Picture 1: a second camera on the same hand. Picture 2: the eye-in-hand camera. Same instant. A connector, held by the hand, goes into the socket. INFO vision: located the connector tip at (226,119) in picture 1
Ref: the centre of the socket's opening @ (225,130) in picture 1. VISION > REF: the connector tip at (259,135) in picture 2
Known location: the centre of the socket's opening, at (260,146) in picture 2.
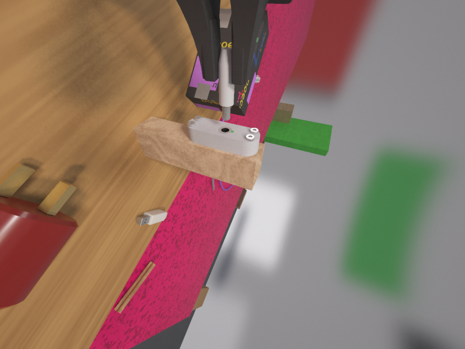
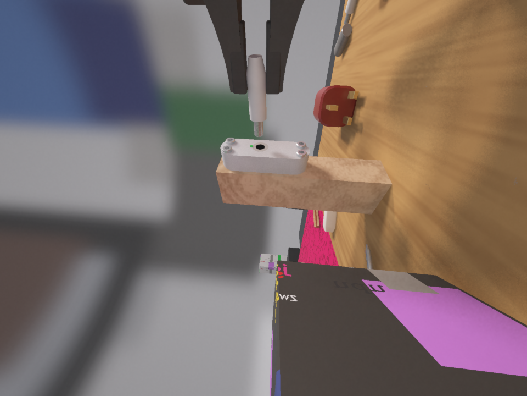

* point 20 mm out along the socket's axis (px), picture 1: (224,102)
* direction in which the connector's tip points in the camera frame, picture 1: [-0.04, 0.70, 0.71]
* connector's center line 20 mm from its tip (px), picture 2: (257,101)
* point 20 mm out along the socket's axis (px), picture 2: (259,116)
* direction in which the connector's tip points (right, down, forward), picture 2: [0.03, 0.66, 0.75]
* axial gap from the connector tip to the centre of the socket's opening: 8 mm
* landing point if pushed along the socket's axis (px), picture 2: (259,147)
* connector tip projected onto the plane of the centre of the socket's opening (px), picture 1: (226,130)
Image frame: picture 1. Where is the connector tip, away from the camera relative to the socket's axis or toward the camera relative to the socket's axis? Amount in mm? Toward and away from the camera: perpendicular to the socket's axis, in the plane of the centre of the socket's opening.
0 mm
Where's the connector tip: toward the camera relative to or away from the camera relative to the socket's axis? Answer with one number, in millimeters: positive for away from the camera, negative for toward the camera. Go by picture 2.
0
